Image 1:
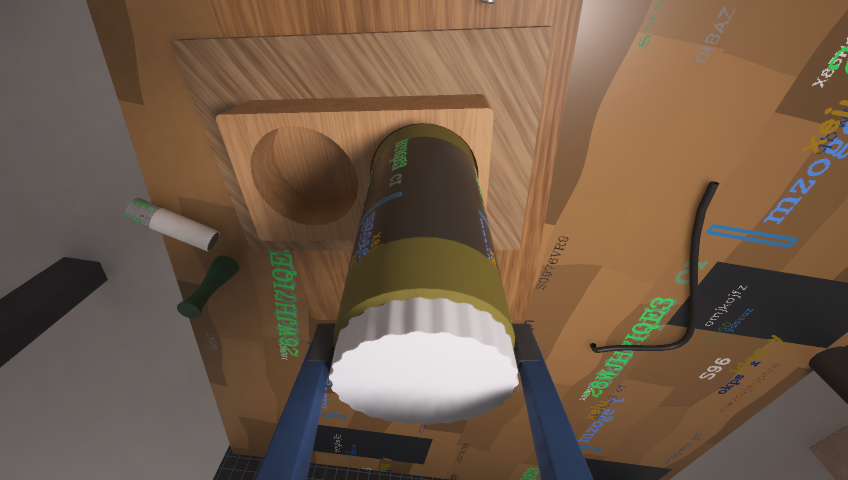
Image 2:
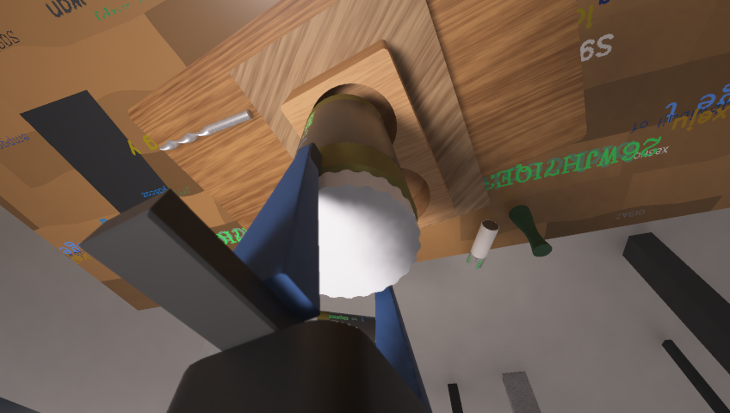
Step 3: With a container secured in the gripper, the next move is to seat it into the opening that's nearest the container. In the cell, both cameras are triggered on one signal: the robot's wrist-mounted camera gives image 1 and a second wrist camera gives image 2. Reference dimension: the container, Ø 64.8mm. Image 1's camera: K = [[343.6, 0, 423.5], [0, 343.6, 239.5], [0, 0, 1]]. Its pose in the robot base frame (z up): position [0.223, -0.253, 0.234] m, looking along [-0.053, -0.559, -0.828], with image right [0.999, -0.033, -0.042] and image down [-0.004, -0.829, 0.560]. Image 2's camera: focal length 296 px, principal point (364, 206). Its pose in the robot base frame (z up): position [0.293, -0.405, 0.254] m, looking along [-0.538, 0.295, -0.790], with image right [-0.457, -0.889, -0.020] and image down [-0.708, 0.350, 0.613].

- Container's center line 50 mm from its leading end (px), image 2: (346, 159)
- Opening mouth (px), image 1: (423, 178)
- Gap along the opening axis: 5 mm

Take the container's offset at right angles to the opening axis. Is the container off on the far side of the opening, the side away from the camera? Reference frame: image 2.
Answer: Yes

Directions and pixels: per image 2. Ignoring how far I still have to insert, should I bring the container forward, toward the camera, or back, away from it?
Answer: I should bring it forward.
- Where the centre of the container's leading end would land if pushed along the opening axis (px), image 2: (345, 131)
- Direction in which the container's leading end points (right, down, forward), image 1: [0.00, -0.65, 0.76]
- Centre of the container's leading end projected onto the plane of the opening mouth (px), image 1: (424, 168)
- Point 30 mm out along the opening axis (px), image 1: (421, 199)
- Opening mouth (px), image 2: (353, 129)

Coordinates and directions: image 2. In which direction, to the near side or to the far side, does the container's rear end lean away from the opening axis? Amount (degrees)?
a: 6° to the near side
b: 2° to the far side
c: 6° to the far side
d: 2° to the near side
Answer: a

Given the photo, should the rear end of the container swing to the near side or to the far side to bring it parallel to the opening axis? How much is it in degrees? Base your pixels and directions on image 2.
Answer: Far side, 6°
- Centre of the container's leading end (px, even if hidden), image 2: (345, 134)
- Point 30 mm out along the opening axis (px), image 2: (351, 145)
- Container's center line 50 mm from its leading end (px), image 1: (424, 218)
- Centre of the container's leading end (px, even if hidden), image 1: (424, 172)

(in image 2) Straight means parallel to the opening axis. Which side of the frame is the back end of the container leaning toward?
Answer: Right

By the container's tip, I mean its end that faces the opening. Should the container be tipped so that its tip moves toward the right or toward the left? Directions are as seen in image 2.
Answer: Its tip should move toward the right.
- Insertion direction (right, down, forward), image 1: [0.04, -0.56, 0.83]
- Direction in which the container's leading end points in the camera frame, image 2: [-0.06, -0.54, 0.84]
